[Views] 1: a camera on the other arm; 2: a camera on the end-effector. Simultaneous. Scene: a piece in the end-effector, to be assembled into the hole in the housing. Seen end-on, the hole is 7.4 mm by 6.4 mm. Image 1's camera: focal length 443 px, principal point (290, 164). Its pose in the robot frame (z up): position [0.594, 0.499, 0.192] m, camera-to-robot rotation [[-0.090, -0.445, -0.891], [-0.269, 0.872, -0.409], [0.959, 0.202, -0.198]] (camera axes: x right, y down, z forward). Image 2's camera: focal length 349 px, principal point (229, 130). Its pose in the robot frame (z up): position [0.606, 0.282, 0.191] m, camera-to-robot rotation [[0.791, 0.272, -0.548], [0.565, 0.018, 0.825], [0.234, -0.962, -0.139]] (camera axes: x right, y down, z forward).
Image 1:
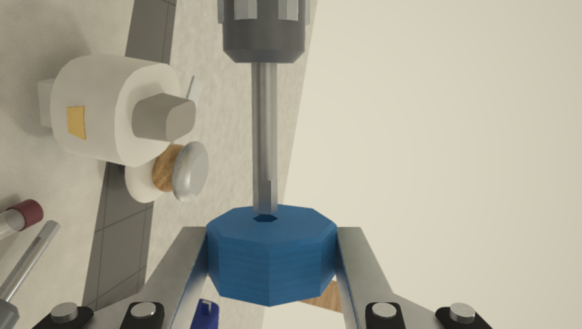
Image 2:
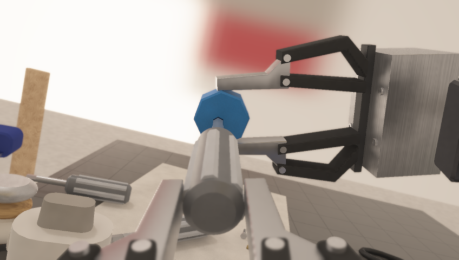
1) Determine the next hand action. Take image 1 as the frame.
It's lined up and straight, so push it straight in.

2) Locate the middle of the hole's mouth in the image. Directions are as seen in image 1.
(265, 218)

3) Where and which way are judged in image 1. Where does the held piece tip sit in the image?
(265, 212)

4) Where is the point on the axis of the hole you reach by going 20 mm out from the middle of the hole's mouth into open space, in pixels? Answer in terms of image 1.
(264, 149)

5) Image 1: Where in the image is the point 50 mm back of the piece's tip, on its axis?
(264, 29)

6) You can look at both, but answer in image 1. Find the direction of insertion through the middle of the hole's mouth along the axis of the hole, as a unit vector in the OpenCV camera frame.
[-0.01, 0.98, 0.20]

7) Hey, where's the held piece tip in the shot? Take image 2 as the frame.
(218, 122)

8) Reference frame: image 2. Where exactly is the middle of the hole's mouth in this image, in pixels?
(218, 122)

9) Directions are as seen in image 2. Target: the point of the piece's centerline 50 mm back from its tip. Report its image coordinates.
(216, 150)

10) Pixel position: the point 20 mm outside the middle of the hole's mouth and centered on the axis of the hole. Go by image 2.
(217, 131)

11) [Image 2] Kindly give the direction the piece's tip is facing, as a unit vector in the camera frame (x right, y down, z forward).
[-0.02, -0.30, 0.95]

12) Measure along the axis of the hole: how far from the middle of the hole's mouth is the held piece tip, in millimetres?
2 mm

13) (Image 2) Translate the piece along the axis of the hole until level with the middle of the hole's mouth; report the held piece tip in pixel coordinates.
(218, 122)

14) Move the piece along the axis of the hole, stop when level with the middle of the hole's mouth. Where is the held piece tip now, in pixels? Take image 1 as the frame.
(265, 218)

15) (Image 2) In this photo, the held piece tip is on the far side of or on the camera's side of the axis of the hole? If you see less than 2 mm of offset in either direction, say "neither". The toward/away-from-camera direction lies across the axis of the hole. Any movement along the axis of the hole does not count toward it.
neither

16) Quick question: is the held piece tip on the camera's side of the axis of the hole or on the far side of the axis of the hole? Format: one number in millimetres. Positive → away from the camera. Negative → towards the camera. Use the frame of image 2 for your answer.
0
